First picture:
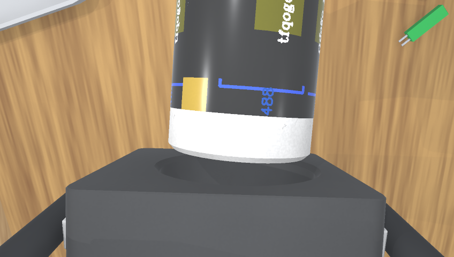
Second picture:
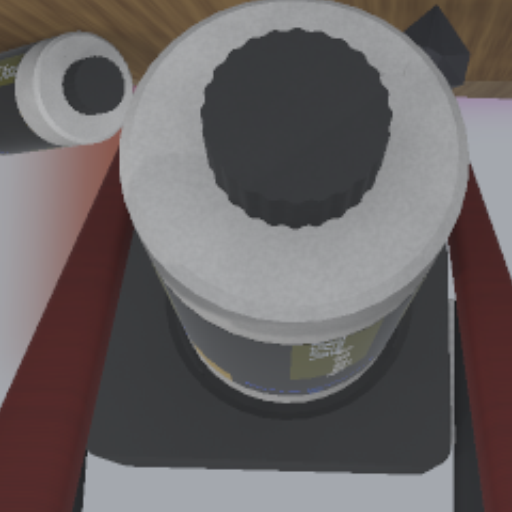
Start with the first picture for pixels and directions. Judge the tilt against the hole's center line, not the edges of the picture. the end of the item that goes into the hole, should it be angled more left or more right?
right

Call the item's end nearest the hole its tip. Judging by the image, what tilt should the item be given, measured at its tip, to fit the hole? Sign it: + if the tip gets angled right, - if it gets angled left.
2°

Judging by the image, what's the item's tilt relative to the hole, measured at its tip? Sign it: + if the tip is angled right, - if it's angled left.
-2°

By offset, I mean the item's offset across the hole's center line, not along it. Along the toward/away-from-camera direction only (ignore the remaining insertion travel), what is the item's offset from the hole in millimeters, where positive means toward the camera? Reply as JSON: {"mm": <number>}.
{"mm": 1.9}
